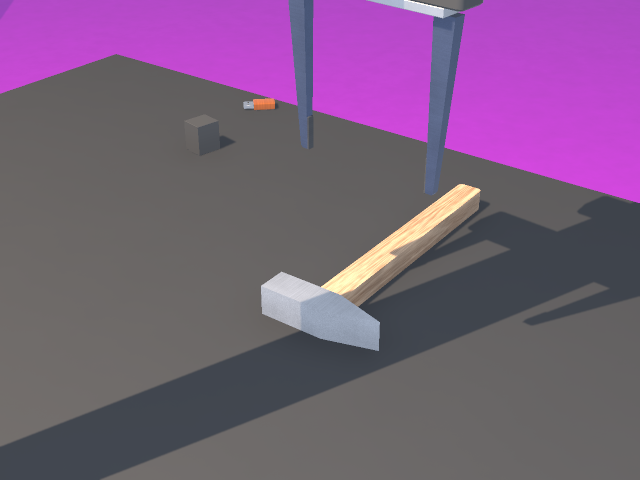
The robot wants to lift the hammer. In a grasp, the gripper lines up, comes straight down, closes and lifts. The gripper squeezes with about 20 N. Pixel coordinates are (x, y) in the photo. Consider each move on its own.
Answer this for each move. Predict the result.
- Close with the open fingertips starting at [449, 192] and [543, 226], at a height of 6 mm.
It swings in the fingers, since they grip too far from its center of mass.
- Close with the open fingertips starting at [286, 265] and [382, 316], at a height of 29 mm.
The fingers miss it, and close on air.
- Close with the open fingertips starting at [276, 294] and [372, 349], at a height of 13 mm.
A finger hits the hammer on the way in.
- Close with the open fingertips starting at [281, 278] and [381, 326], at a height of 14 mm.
It's held firmly, and lifts cleanly.
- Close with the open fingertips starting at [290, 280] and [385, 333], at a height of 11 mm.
It's held firmly, and lifts cleanly.
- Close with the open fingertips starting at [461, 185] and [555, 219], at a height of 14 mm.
The fingers miss it, and close on air.
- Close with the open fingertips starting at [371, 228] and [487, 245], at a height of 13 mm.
It swings in the fingers, since they grip too far from its center of mass.
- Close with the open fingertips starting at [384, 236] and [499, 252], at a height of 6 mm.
It swings in the fingers, since they grip too far from its center of mass.
